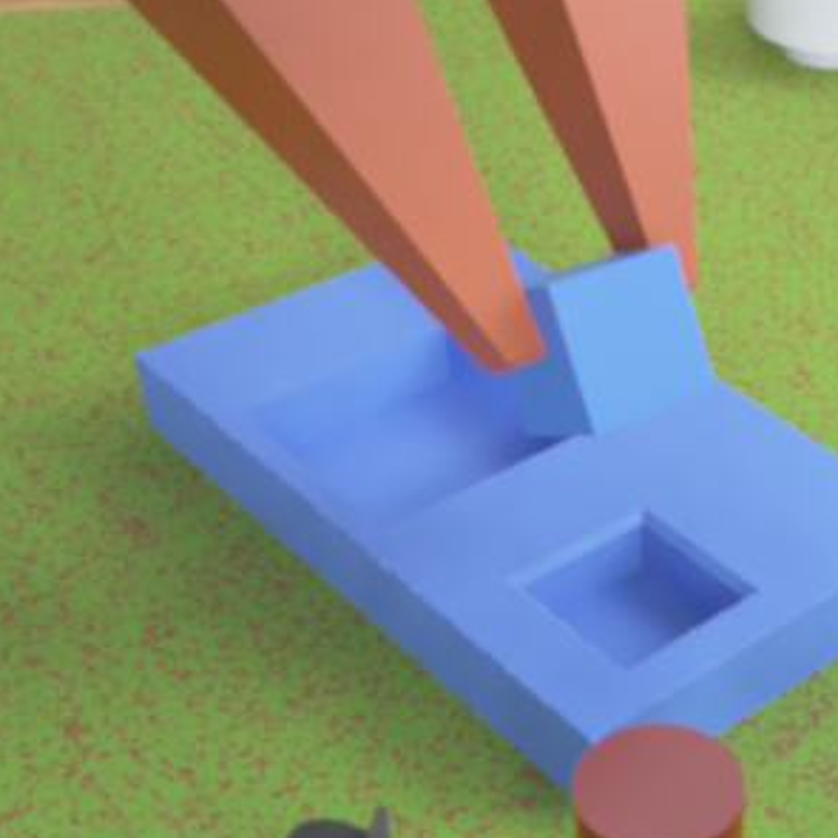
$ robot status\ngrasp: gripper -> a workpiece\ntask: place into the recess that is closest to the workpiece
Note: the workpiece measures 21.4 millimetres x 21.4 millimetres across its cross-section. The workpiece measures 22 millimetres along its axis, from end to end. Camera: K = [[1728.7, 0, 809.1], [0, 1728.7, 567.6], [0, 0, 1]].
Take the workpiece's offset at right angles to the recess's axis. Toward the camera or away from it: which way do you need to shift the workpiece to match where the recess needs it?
Toward

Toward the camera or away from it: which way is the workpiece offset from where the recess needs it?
Away

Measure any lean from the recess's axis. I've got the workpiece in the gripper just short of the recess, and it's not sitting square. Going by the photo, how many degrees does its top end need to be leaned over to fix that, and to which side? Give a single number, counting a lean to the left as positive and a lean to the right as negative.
-16°

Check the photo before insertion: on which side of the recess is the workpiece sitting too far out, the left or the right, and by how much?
The left, 1.5 mm

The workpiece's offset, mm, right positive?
-1.5 mm

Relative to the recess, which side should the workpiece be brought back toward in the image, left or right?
Right

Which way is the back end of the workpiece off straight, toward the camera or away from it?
Away from the camera, by 26°.

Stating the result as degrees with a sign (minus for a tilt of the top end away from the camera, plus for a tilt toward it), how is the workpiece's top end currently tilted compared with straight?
-26°

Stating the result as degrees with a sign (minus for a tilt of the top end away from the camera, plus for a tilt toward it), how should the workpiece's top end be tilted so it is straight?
+26°
